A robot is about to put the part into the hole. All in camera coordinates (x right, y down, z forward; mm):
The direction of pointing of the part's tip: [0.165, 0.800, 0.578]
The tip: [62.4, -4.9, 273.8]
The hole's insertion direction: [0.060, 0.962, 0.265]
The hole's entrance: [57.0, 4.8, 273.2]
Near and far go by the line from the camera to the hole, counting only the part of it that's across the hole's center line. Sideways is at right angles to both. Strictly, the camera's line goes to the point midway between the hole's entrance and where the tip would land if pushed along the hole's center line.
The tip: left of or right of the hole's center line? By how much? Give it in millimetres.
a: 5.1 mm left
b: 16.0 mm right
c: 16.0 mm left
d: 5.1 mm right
d
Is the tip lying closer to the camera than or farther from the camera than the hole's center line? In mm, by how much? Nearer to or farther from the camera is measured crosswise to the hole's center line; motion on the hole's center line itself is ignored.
4.3 mm farther
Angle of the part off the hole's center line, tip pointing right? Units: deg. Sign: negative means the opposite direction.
2
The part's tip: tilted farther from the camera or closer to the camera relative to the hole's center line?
Farther
